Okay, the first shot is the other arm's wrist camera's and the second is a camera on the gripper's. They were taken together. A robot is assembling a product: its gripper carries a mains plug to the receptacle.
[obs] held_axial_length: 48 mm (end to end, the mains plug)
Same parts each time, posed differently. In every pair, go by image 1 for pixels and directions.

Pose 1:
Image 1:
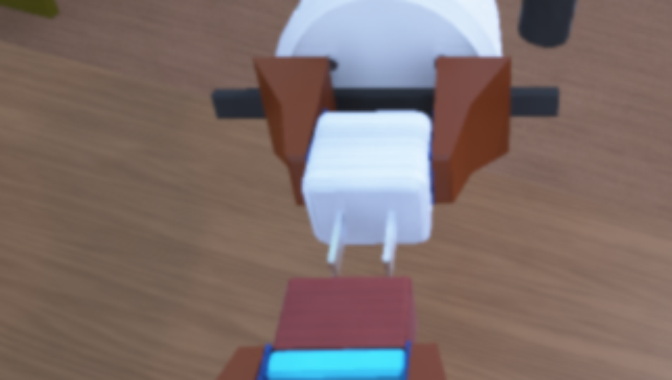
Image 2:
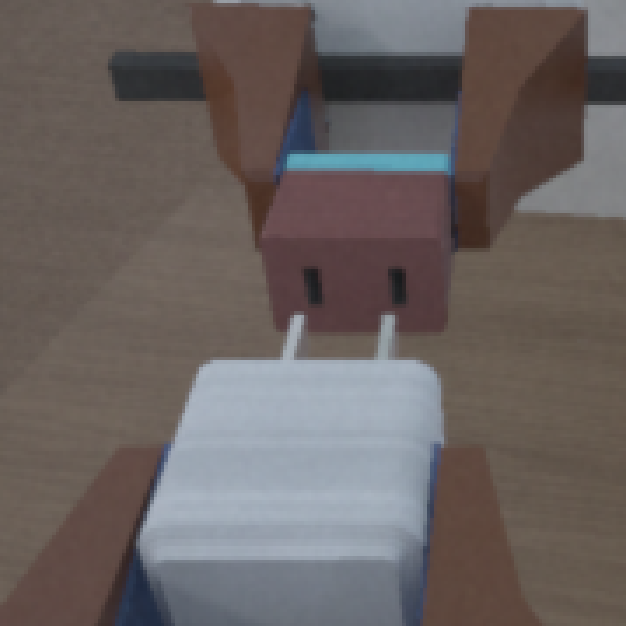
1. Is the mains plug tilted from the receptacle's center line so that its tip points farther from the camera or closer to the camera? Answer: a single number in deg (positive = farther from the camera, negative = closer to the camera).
0.0

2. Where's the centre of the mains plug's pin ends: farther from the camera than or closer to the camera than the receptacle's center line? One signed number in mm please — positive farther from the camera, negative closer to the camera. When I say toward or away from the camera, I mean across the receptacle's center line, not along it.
0.0

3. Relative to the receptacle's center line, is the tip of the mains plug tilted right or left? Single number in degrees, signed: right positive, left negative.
0.0

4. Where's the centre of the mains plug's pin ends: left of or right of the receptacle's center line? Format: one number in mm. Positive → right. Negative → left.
0.0

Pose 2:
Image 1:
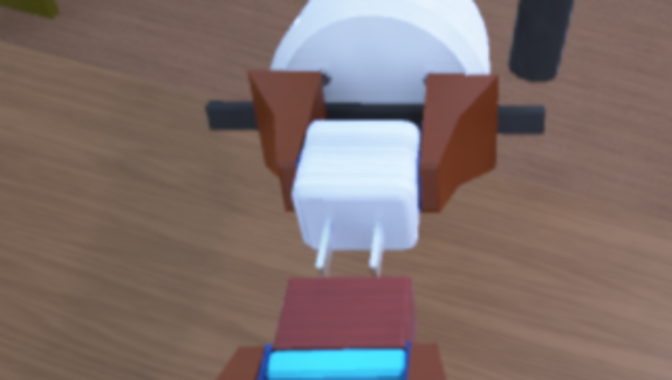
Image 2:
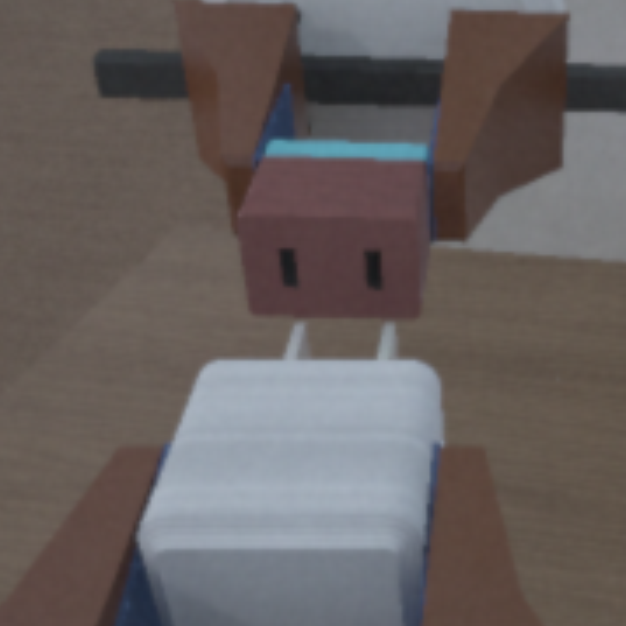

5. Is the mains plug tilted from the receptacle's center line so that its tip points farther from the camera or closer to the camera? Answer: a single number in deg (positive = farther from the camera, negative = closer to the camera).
0.0

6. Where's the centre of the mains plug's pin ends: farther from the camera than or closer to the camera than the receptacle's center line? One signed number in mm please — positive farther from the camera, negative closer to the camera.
5.0

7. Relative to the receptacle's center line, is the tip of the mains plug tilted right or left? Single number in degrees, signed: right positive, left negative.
0.0

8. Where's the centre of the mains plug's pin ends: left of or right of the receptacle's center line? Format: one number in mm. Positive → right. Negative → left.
-2.7

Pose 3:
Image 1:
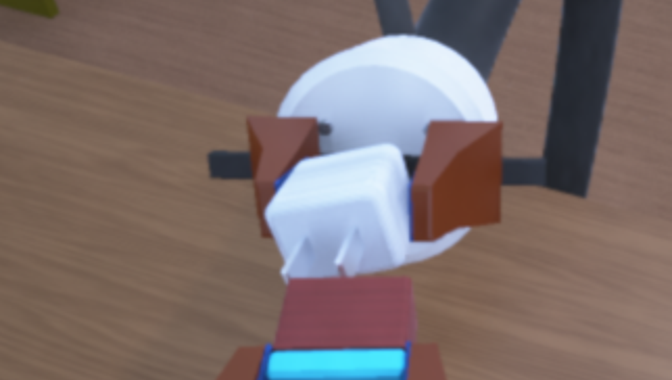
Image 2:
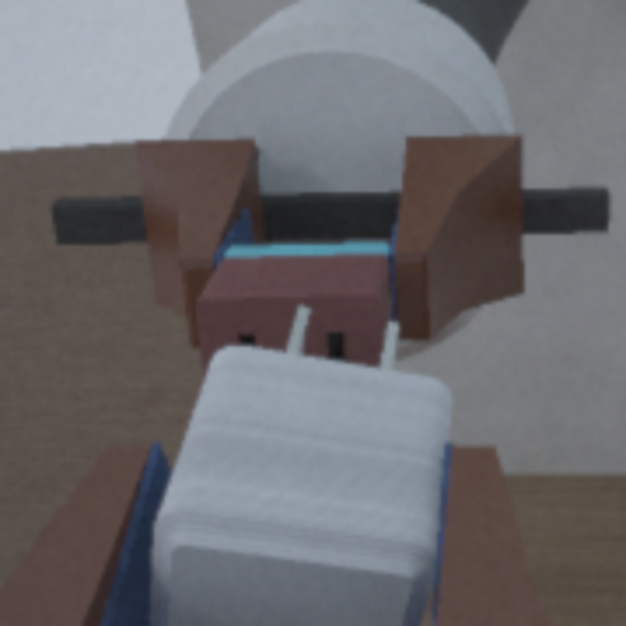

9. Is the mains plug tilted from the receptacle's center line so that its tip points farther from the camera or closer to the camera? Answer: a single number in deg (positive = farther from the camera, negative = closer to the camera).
-16.0

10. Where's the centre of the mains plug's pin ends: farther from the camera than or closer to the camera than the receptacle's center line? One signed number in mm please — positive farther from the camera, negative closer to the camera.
-2.8

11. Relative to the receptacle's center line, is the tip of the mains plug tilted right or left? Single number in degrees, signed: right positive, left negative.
-7.7

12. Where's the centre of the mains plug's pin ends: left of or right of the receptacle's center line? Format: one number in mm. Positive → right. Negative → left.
-9.5

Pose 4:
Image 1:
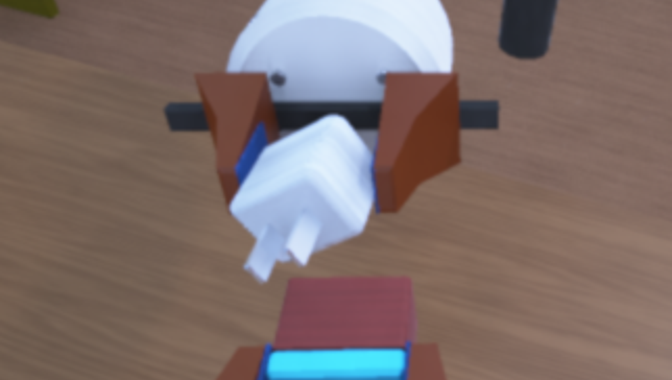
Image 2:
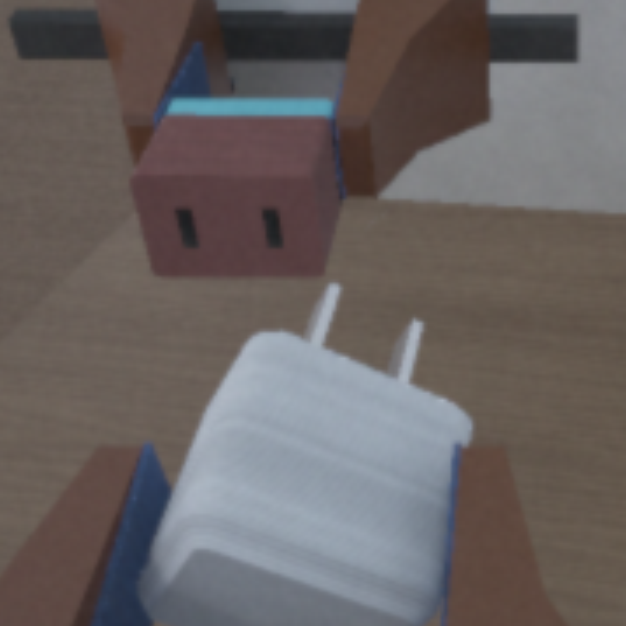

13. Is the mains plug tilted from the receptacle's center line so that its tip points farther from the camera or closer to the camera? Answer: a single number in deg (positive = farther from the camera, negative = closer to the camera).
-4.8

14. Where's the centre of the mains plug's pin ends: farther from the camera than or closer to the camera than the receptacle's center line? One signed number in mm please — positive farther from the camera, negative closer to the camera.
10.9

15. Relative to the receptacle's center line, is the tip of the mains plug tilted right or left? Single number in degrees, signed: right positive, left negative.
-7.3

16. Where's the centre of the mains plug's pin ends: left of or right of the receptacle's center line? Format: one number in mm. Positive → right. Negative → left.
-19.8

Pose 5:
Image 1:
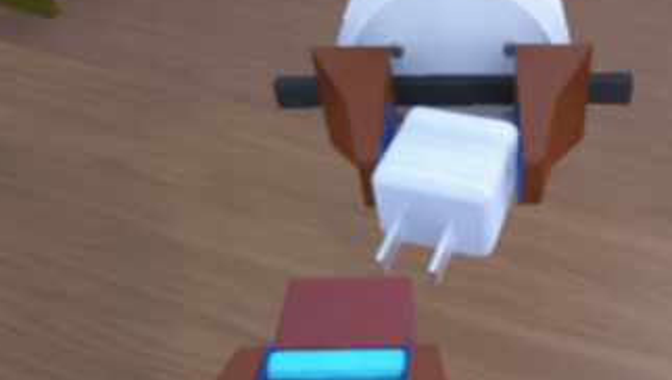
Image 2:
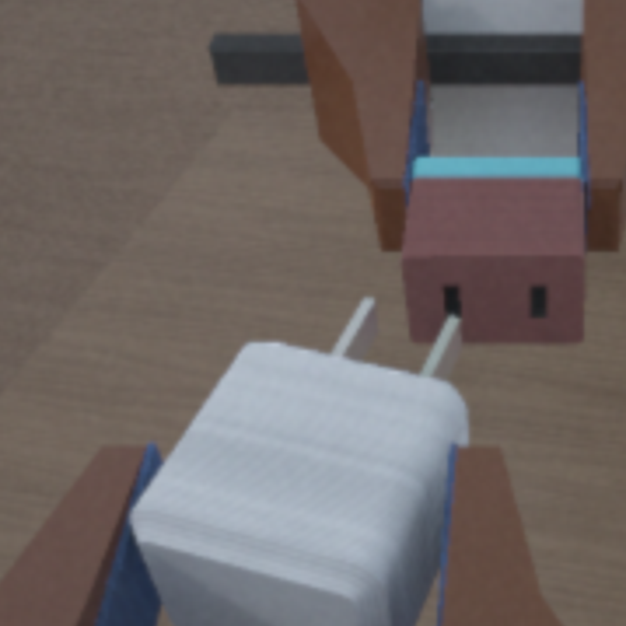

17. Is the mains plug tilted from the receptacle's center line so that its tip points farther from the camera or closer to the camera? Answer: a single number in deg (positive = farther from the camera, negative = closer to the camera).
3.9

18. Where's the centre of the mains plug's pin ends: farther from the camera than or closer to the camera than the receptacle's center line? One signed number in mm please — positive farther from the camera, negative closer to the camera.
-4.5

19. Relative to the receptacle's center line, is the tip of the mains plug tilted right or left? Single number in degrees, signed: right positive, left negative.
-16.3

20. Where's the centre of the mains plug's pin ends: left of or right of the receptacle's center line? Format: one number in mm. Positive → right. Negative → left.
10.6
